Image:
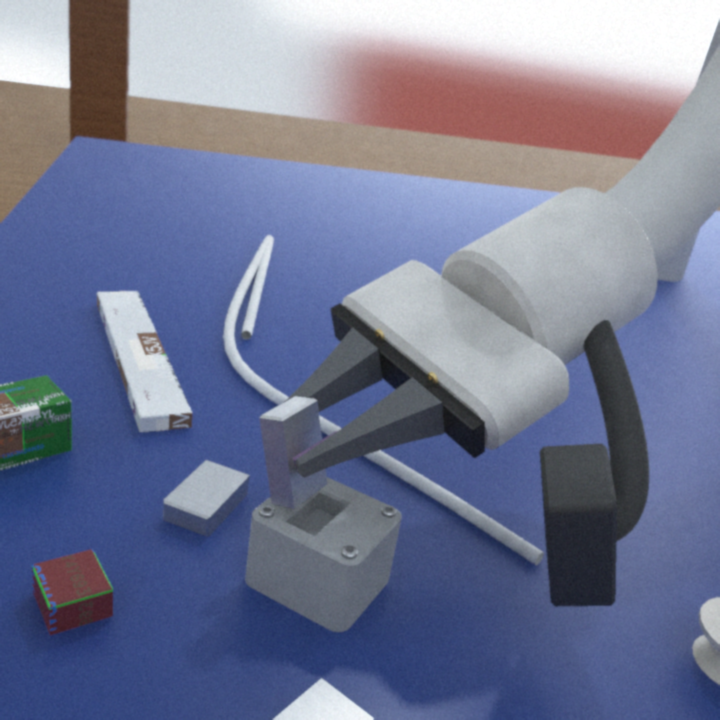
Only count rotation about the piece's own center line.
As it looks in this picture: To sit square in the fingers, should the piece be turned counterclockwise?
no
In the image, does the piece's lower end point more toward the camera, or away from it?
away
